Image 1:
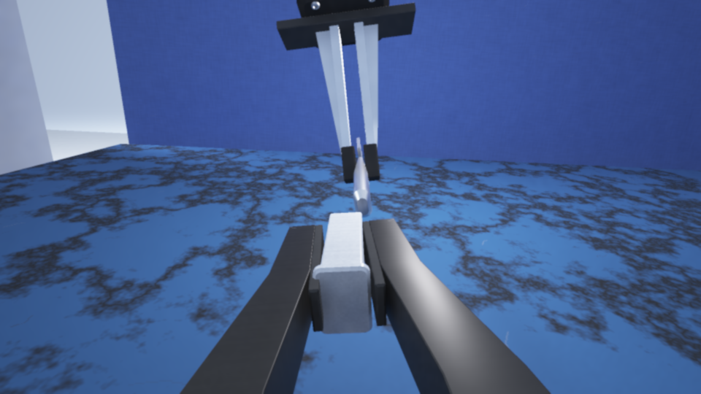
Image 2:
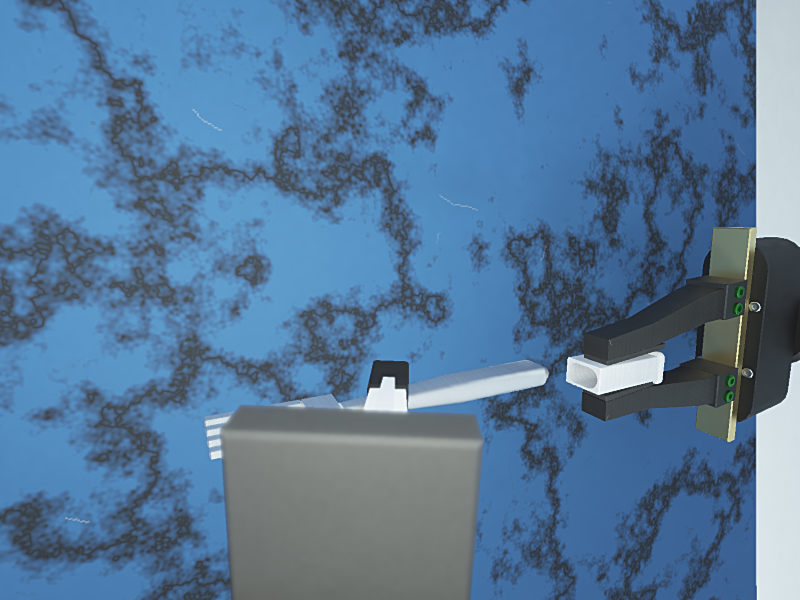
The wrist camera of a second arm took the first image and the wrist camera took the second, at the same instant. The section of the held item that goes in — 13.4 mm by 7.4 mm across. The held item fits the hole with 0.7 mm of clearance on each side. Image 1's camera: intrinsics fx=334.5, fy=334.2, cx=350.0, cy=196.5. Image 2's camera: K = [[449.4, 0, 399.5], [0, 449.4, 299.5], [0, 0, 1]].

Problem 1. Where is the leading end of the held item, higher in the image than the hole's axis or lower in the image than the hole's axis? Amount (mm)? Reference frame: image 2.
Higher, 5 mm
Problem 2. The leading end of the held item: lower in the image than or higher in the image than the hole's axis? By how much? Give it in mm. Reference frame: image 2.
Higher, 5 mm
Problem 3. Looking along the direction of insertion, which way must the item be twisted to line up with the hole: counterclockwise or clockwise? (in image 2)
counterclockwise
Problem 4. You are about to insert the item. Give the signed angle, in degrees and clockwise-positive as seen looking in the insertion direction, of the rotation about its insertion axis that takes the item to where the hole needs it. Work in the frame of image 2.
-6°
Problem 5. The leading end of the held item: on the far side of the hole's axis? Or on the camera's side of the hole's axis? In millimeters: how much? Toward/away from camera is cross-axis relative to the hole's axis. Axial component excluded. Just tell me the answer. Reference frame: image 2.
Camera's side, 3 mm
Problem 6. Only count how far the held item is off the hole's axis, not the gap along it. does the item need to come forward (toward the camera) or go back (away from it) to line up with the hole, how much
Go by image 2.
back, 3 mm
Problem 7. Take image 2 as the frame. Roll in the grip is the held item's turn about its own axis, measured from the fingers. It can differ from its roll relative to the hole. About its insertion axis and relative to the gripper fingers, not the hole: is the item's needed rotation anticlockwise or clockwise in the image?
anticlockwise
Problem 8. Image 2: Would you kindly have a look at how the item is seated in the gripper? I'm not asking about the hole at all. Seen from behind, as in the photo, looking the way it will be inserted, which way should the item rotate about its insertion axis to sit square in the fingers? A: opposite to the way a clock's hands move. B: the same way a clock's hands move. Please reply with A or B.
A
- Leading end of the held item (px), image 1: (362, 206)
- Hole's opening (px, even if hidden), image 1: (347, 234)
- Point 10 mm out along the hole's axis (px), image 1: (347, 223)
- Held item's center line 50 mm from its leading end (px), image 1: (361, 174)
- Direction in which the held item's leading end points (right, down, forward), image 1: [-0.02, 0.34, -0.94]
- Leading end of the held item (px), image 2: (541, 370)
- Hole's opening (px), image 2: (582, 375)
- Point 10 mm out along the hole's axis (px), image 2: (564, 379)
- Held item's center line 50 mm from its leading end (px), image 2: (429, 392)
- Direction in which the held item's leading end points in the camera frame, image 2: [0.89, -0.08, 0.45]
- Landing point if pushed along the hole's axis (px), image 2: (585, 362)
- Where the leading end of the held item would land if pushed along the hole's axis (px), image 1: (364, 231)
